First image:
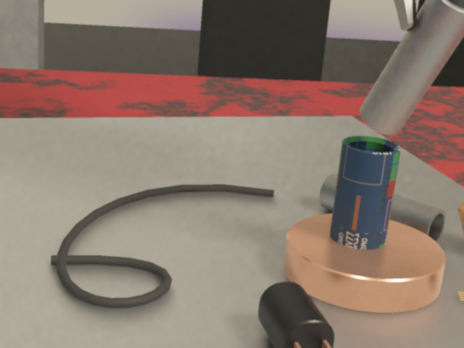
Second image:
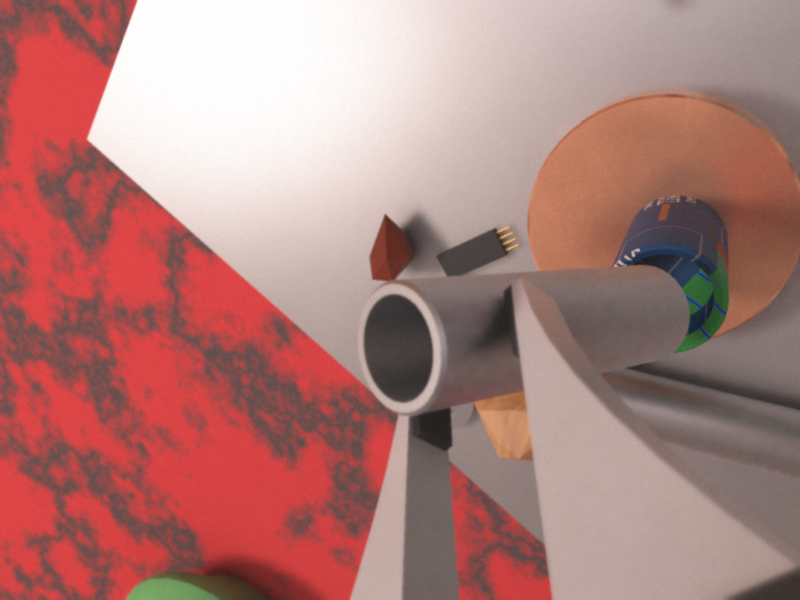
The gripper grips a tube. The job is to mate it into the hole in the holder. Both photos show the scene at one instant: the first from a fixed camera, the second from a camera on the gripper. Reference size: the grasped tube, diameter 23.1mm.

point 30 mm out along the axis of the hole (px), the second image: [653, 349]
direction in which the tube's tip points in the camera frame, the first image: [-0.32, 0.65, 0.69]
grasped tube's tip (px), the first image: [380, 118]
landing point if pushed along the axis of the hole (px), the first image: [376, 146]
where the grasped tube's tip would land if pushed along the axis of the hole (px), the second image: [648, 291]
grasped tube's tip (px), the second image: [642, 313]

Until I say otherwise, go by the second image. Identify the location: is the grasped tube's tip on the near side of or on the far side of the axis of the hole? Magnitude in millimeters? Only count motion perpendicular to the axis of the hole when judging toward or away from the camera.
near side, 2 mm
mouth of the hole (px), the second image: [663, 300]
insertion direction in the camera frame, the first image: [-0.08, 0.94, 0.33]
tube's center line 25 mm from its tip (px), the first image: [403, 82]
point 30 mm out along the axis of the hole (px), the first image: [379, 87]
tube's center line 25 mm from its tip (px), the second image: [580, 322]

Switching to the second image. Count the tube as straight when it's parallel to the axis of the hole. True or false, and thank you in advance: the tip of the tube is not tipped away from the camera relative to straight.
False

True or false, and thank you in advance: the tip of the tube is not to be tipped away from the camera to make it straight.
True
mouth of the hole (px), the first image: [371, 144]
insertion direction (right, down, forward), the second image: [0.40, -0.35, 0.85]

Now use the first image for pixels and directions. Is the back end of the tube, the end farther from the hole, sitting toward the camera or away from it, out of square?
Toward the camera

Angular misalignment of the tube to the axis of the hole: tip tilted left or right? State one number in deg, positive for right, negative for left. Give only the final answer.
-19
